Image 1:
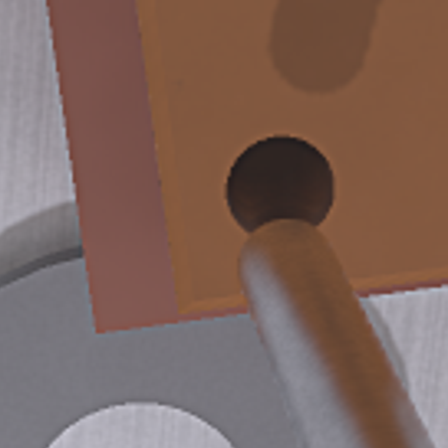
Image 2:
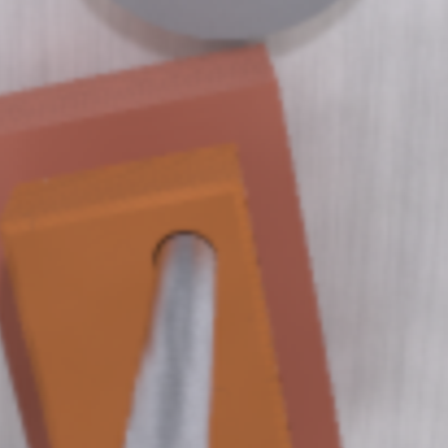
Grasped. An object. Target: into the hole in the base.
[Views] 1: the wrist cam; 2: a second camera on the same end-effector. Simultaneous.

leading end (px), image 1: (286, 267)
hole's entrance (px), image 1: (280, 189)
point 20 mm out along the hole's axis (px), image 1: (301, 256)
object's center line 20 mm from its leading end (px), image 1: (318, 341)
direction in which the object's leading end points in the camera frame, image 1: [-0.06, -0.40, 0.92]
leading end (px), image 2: (186, 263)
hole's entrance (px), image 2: (184, 262)
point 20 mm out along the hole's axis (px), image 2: (184, 309)
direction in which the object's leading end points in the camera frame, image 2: [0.05, -0.36, 0.93]
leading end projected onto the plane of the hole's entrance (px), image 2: (186, 239)
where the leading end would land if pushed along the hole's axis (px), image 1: (274, 228)

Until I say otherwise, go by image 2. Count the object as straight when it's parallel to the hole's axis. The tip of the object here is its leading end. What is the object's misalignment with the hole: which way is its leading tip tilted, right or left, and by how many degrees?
Right, 2 degrees

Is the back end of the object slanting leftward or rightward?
It slants leftward.

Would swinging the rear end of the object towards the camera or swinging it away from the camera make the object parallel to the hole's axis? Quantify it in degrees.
1° towards

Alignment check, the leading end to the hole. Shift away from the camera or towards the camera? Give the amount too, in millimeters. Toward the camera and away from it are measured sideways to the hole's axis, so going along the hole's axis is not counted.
3 mm away

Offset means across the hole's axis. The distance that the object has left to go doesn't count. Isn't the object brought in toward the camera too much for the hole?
Yes

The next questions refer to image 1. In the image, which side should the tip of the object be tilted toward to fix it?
Right

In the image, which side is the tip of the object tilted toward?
Left
